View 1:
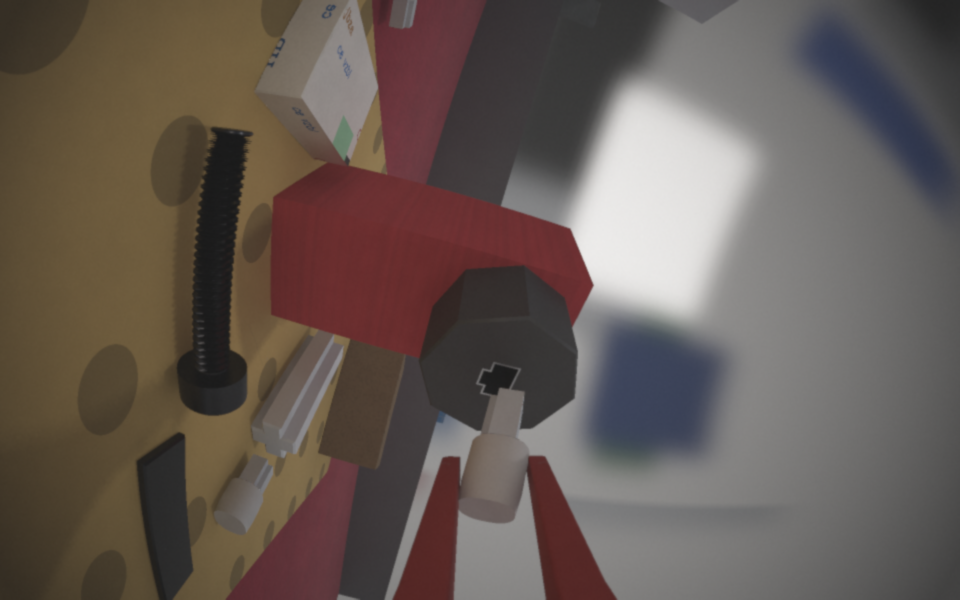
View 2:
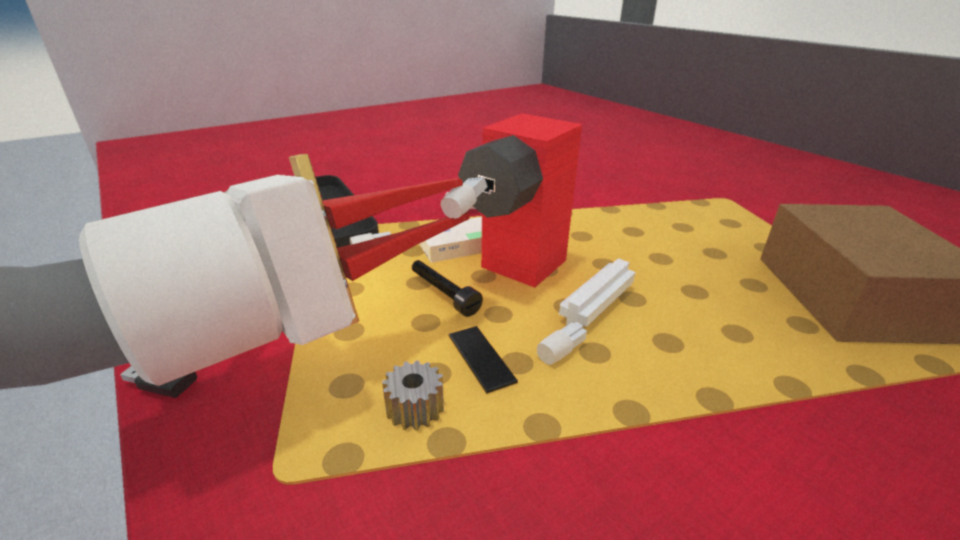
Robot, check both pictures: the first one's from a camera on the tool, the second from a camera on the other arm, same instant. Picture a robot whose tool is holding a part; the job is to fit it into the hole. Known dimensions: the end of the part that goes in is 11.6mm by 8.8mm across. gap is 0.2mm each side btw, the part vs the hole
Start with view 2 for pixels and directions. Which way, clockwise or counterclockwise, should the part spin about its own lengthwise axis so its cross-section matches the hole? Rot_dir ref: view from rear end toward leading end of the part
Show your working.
Across its leading end, its midline runs from (475, 175) to (480, 188)
Matched to the hole, that would run from (477, 176) to (478, 188)
So it's rolled about 17° counterclockwise
So: Clockwise
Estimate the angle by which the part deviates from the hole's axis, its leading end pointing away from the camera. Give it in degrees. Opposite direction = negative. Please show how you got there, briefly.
Leading end at (478, 182)
30 mm back along its center line: (453, 206)
If it were straight, that would be at (447, 197)
The difference has a component of 0.9 px toward the camera
At about 1.24 px/mm, that's 0.9 / 1.24 = 0.7 mm
Its rear end leans asin(0.7 / 30) = 1° that way, so its leading end points away from the camera
So: 1
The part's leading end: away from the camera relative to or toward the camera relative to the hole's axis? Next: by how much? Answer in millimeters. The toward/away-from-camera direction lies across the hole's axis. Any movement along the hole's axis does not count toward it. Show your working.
View 2: leading end at (478, 182), hole at (486, 183)
View 1: leading end at (511, 403), hole at (500, 381)
Let g be the gap along the axis, d the offset away from view 2's camera, and s the offset downward in view 2
s ≈ -2.8 mm
In view 2 it looks 4.3 mm out along the axis: 0.64 g + 0.76 d + 0.01 s = 4.3
In view 1 it looks 5.9 mm out along the axis: 0.69 g - 0.69 d + 0.2 s = 5.9
Solving: g = 8.2 mm, d = -1.2 mm
So: 1.2 mm toward
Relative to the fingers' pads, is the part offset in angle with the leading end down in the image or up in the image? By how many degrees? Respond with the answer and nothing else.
13° up
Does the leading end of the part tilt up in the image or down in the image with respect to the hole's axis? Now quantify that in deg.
11° up
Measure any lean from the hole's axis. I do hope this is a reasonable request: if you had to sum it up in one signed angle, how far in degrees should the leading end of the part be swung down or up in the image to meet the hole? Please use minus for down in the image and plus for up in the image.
-11°
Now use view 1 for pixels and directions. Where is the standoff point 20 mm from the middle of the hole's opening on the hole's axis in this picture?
(499, 436)
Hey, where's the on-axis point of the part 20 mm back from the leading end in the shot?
(496, 466)
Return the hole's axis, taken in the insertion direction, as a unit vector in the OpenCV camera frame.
[0.05, -0.54, 0.84]
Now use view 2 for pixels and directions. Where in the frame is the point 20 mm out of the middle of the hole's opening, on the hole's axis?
(467, 193)
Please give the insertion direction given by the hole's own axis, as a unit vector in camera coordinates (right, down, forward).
[0.58, -0.42, 0.70]
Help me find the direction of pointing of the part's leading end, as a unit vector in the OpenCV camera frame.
[0.47, -0.58, 0.67]
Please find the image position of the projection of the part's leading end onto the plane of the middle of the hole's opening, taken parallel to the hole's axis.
(485, 178)
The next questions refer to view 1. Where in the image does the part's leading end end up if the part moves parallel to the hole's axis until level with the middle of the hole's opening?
(510, 382)
